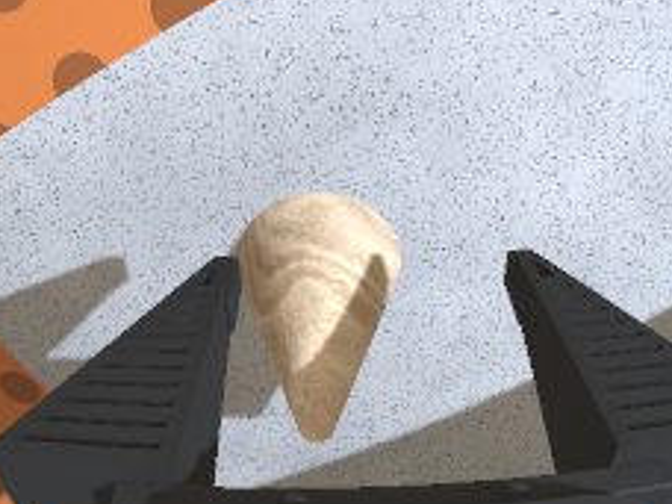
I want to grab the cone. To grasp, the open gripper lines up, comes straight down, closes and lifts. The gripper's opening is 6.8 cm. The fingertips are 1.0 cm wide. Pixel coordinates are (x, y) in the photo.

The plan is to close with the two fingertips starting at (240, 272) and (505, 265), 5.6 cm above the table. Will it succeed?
No
